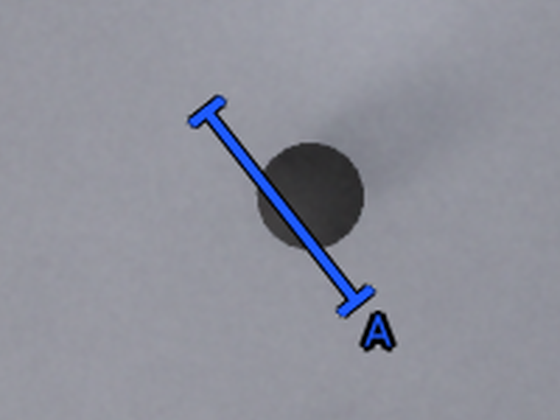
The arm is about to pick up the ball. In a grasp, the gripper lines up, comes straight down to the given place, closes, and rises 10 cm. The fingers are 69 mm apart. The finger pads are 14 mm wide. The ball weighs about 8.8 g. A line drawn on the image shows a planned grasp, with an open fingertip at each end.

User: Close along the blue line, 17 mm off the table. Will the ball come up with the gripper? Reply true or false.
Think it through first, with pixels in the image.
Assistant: Open fingertips: (206, 111) and (355, 301)
Way in: clear.
The fingers overlap it by 14 mm from their tips.
Width at the pads: 29 mm
Once gripped, the pads press on it about 10° from head-on.
Weight: about 8.8 g
Center of mass: (310, 196), 8 mm horizontally from the middle of where it's gripped
The pads can hold that.
Answer: true
